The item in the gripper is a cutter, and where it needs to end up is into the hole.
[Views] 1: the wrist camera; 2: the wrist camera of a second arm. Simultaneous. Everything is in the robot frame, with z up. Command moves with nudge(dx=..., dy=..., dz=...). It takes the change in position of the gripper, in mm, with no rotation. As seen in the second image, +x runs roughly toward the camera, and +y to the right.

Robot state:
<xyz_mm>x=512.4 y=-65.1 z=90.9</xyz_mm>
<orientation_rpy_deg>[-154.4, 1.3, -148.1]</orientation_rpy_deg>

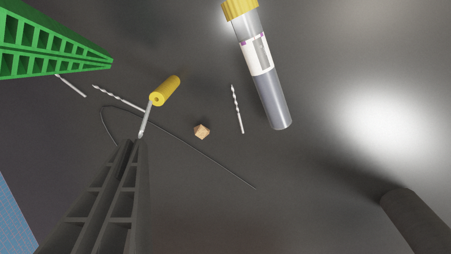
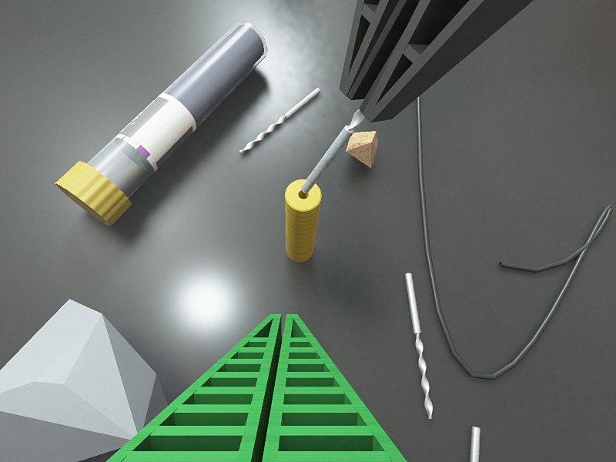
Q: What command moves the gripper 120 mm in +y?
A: nudge(dx=0.0, dy=120.0, dz=0.0)
